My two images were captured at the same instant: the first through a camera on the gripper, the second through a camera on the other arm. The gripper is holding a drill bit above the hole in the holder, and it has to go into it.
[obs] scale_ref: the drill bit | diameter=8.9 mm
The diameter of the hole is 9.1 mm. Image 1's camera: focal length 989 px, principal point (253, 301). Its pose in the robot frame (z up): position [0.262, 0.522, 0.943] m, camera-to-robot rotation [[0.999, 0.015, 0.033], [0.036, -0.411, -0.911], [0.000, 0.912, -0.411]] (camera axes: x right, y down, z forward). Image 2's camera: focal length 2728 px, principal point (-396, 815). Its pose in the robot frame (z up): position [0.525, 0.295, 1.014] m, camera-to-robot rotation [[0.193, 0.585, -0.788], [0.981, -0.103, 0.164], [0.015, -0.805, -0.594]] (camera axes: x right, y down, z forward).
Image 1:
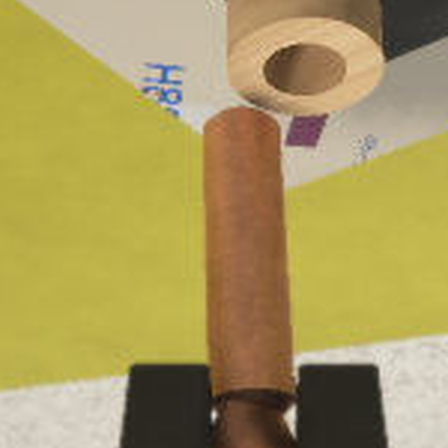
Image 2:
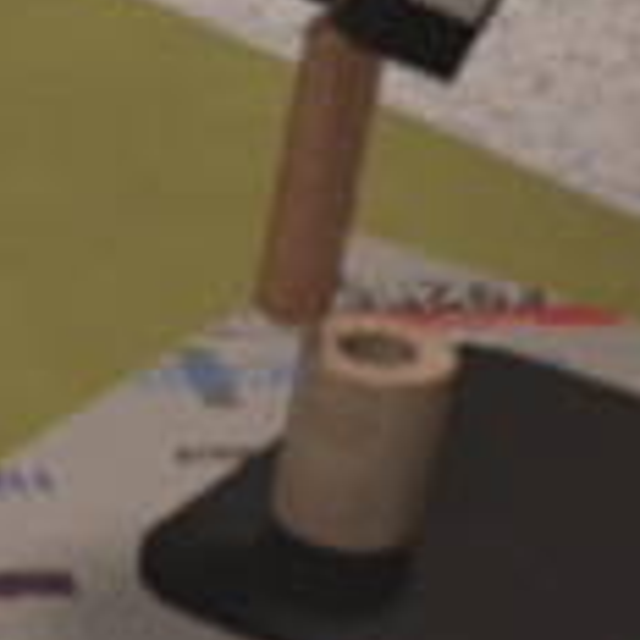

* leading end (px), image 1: (241, 124)
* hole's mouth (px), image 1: (304, 70)
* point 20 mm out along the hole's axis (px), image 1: (309, 234)
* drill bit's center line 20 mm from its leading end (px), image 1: (247, 283)
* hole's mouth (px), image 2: (378, 348)
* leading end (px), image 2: (291, 313)
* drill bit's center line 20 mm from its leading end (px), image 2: (324, 147)
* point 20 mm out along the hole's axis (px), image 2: (412, 179)
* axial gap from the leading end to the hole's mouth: 1.8 mm
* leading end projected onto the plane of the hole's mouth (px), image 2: (288, 327)
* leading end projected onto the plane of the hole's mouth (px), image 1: (241, 111)
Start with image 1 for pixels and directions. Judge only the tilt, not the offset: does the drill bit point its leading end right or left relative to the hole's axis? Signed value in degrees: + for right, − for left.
-2
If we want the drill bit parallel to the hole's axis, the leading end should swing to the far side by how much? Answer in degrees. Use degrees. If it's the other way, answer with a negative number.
0
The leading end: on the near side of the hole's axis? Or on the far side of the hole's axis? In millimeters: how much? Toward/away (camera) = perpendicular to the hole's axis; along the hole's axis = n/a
far side, 7.5 mm
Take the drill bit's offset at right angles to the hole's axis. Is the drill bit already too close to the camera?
No
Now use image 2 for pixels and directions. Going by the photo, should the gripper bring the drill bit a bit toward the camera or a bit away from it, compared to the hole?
A bit toward the camera, 2.2 mm.
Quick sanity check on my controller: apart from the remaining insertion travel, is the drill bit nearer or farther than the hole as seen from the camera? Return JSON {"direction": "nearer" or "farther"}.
{"direction": "farther"}
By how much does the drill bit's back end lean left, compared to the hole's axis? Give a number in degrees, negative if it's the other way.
-1
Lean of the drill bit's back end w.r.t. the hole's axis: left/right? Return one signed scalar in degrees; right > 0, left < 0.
1
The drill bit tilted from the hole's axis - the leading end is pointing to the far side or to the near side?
far side
